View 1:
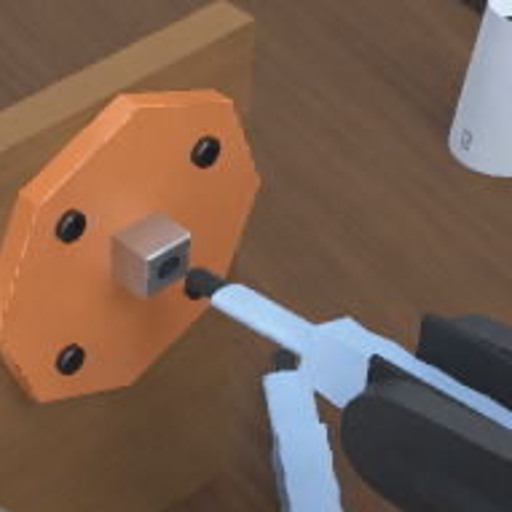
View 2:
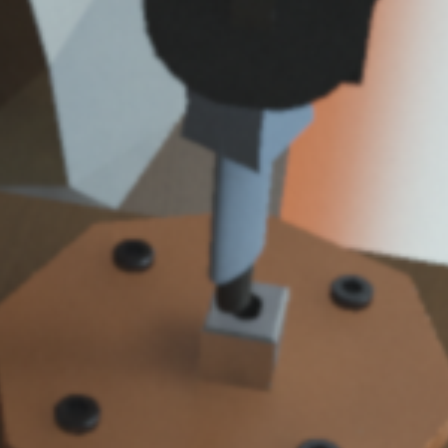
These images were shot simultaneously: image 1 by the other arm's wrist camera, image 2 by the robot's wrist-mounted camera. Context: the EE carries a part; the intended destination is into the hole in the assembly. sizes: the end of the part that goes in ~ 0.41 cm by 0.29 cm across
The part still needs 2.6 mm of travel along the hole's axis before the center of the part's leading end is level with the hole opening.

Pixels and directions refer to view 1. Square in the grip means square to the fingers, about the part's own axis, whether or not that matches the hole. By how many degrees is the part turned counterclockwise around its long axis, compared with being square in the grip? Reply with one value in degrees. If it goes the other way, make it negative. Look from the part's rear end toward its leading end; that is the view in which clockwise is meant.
-24
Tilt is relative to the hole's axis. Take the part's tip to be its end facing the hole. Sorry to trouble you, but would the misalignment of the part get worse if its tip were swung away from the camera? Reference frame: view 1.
No
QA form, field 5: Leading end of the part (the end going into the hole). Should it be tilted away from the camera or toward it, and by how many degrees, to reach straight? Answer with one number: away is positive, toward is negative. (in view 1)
4°
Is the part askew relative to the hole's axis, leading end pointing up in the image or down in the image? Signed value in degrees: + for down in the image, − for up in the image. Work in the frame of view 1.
4
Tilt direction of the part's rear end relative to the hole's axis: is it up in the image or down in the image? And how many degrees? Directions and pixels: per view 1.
up, 4°
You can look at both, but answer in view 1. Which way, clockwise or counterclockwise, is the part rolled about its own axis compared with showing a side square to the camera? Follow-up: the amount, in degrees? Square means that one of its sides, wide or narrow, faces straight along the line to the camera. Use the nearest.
Hard to tell from this view: somewhere between 15° counterclockwise and 54° counterclockwise. I'd look again from closer, or from another side.
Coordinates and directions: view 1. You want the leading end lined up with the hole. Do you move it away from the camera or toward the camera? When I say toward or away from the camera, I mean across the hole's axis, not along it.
toward
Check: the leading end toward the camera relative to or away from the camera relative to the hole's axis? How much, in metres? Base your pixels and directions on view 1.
away, 0.0024 m
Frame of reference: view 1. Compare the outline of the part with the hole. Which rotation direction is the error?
Clockwise
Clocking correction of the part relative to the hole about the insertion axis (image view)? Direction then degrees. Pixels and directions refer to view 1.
CCW 24 deg
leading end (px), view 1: [193, 275]
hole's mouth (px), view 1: [168, 267]
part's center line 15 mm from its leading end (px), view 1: [278, 324]
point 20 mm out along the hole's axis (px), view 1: [272, 339]
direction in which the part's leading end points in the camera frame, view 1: [-0.70, -0.49, 0.52]
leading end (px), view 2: [232, 300]
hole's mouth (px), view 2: [246, 306]
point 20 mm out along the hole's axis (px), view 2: [264, 143]
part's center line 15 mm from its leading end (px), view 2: [241, 188]
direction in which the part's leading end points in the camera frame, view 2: [0.03, 0.65, 0.76]
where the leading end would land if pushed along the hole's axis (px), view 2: [230, 320]
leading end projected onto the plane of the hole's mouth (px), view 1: [180, 266]
